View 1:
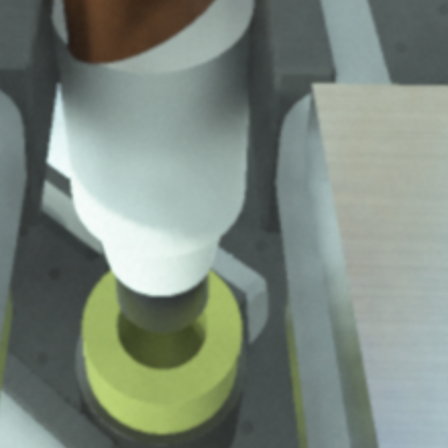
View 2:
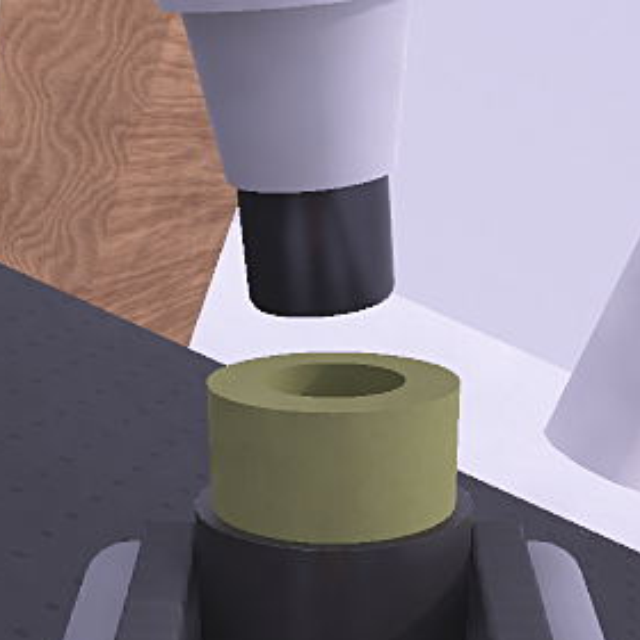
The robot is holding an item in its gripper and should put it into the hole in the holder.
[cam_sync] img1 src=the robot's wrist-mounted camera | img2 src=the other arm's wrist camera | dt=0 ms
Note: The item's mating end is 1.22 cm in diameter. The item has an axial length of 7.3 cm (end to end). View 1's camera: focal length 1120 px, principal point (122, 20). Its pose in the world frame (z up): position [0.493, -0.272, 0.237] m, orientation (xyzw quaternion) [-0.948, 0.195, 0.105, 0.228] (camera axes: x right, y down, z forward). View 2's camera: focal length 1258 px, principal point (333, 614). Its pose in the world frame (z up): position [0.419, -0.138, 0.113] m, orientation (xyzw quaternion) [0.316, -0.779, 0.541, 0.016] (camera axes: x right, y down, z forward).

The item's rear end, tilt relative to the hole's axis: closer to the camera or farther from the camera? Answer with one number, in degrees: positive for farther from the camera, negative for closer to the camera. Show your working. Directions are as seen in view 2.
If it were straight, the item would be seen about 80° from end-on
It's seen about 73° from end-on
Its rear end leans 80 - 73 = 7° closer to the camera, so its tip points farther from the camera
Answer: -7
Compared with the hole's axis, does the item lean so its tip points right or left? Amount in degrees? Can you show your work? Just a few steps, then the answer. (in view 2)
Tip at (322, 295)
20 mm back along its center line: (299, 34)
If it were straight, that would be at (321, 31)
The difference has a component of 22.1 px left
At about 13.18 px/mm, that's 22.1 / 13.18 = 1.7 mm
Its rear end leans asin(1.7 / 20) = 5° that way, so its tip points right
Answer: 5° right
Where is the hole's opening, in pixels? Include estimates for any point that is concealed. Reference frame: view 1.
(161, 325)
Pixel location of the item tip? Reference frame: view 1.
(162, 294)
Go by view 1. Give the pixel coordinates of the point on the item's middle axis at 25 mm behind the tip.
(158, 173)
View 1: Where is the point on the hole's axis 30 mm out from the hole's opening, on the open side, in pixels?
(164, 217)
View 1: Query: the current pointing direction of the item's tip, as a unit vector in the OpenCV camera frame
[0.05, 0.73, 0.68]
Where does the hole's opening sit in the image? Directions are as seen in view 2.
(333, 379)
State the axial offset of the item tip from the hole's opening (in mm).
7.2
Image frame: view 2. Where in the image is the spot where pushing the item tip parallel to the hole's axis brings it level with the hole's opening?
(322, 381)
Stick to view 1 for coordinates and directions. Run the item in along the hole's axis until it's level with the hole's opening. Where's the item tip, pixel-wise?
(162, 317)
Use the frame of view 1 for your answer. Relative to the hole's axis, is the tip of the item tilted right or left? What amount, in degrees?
2° right
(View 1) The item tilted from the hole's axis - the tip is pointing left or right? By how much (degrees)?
2° right
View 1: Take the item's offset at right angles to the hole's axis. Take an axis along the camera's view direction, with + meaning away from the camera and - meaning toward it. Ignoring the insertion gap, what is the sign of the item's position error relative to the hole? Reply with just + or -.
+
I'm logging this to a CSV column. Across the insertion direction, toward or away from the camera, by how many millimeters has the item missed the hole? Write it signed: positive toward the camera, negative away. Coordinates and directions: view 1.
-1.2
